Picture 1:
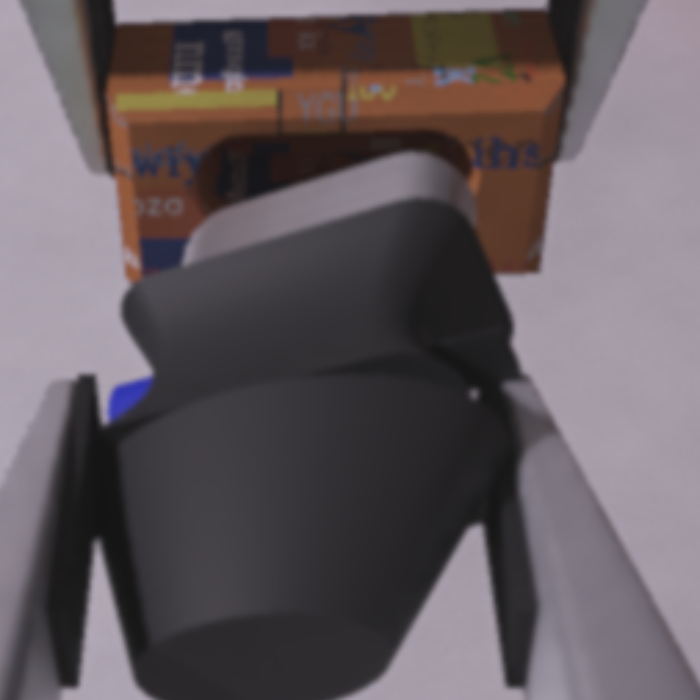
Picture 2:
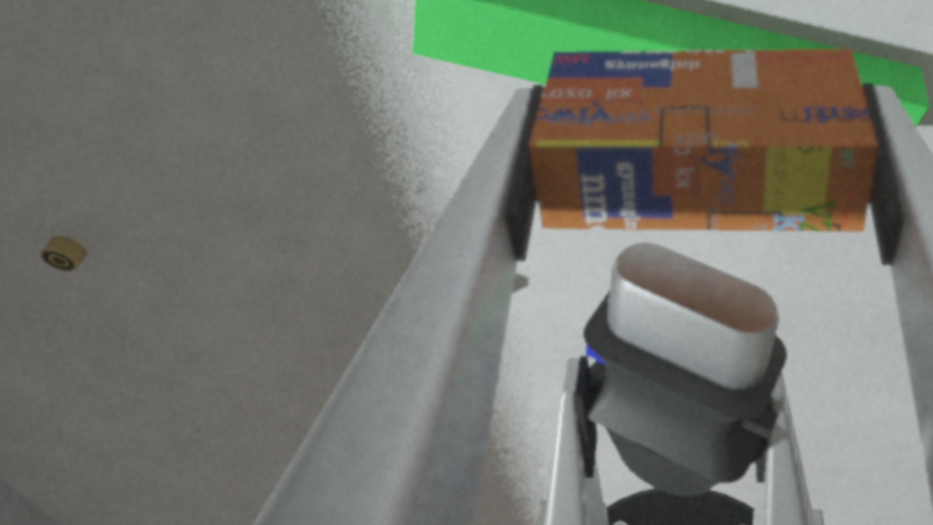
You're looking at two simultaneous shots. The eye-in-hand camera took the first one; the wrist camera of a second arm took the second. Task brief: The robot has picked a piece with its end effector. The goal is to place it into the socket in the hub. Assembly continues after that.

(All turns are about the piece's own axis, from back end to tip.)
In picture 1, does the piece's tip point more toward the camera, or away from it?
Away

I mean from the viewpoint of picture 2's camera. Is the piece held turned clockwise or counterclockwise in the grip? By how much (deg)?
23° clockwise
